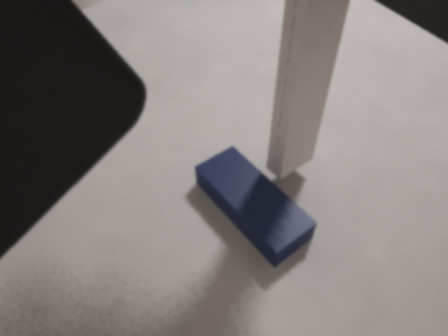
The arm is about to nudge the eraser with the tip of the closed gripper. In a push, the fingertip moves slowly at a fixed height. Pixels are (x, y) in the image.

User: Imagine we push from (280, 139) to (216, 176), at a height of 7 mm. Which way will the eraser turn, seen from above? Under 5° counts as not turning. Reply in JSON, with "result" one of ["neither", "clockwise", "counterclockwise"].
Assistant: {"result": "counterclockwise"}
